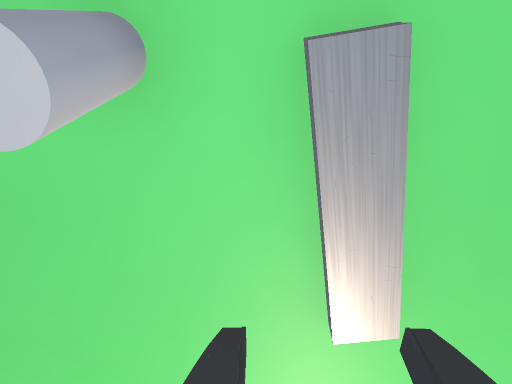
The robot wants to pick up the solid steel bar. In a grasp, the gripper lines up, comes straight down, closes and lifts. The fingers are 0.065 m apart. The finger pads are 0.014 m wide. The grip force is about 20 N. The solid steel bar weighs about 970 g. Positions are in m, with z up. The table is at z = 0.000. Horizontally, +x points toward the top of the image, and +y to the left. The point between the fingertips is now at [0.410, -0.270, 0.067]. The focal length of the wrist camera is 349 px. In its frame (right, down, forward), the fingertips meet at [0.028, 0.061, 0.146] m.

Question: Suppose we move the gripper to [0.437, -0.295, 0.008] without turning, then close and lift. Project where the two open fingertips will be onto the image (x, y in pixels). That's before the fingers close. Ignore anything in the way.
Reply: [297, 211] and [420, 211]

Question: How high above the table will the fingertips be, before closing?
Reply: 0.008 m

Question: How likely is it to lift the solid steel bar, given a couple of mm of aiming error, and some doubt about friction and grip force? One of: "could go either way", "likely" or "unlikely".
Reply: likely
